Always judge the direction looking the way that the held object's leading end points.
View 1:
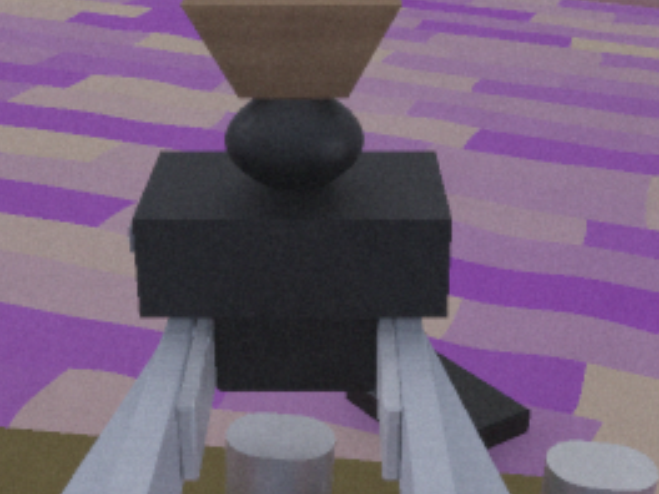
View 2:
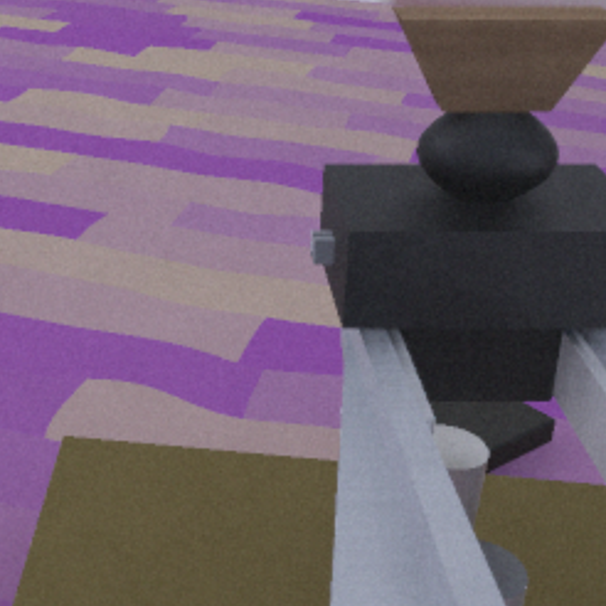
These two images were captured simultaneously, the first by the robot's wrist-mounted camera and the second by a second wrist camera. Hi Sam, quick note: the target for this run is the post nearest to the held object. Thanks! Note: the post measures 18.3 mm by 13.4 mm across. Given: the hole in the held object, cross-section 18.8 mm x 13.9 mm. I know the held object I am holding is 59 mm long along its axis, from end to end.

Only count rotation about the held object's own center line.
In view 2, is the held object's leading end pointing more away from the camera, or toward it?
away
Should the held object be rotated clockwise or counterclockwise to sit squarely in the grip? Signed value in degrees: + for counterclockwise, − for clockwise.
0
